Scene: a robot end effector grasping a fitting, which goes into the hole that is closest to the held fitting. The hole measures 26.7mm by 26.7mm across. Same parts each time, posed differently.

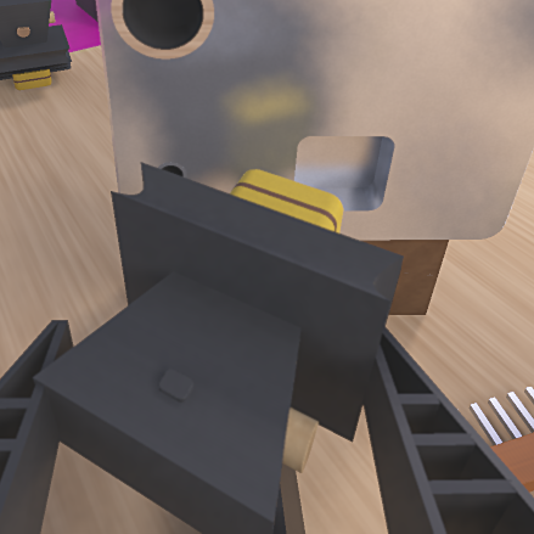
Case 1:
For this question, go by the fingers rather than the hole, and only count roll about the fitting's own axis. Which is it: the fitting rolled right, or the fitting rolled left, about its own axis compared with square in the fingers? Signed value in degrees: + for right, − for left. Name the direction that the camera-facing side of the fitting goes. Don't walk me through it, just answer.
-1

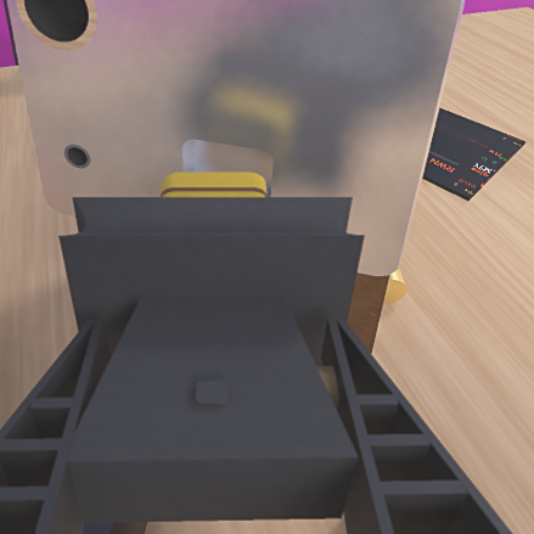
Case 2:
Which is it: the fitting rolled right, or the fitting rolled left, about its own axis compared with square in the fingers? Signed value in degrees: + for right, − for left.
0
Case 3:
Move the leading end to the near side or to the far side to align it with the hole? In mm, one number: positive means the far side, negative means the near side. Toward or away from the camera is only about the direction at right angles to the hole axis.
2.8

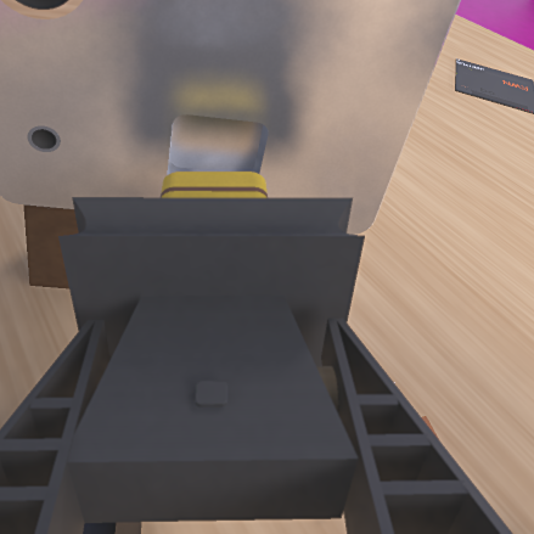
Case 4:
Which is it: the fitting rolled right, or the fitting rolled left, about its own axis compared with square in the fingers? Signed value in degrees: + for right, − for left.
0
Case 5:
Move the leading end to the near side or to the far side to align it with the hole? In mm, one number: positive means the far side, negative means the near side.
-5.3

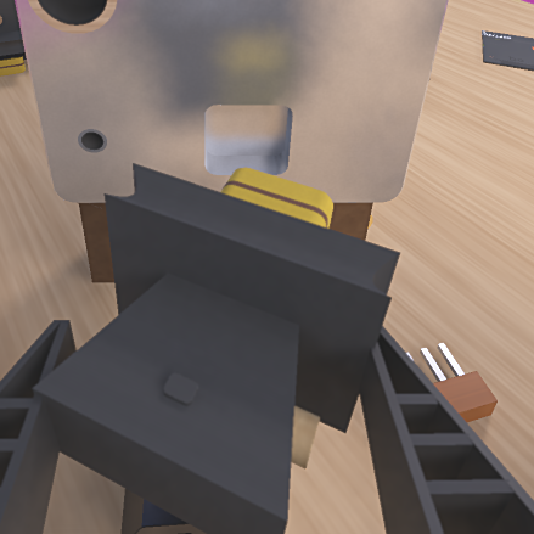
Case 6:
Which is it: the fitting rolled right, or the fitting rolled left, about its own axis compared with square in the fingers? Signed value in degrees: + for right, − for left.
2
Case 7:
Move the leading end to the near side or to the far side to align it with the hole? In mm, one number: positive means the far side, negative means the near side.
-1.3

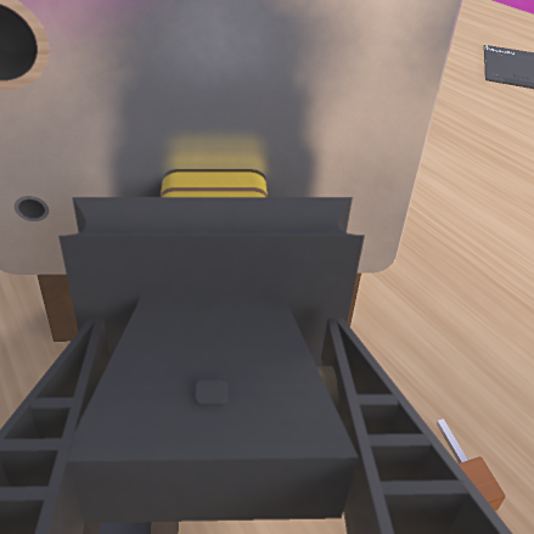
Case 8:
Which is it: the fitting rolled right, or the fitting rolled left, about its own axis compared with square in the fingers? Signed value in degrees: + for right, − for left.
0
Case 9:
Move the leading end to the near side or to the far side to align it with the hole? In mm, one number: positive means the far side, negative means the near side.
0.0

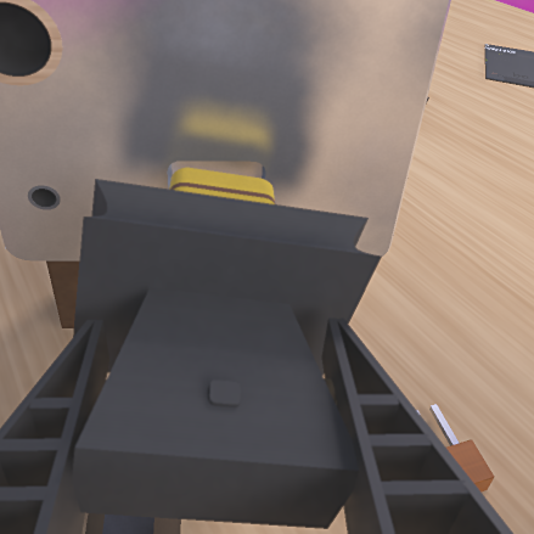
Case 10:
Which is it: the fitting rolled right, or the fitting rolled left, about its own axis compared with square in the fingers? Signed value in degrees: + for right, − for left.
11
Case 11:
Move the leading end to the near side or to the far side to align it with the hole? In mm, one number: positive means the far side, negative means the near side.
3.0

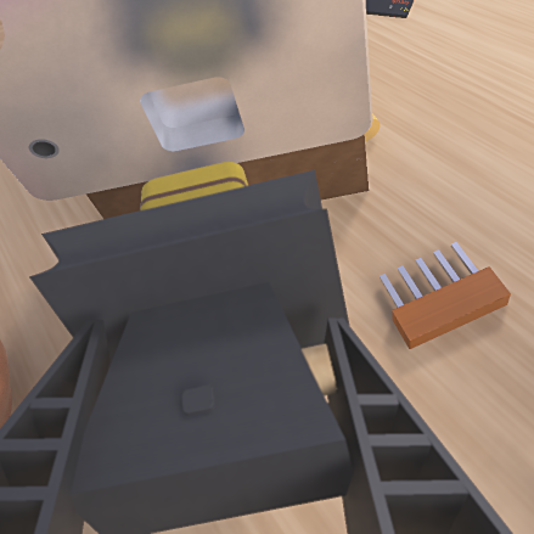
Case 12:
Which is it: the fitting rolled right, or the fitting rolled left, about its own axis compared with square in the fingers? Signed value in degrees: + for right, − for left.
-15
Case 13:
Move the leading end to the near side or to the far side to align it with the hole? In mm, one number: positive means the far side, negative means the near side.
-3.5
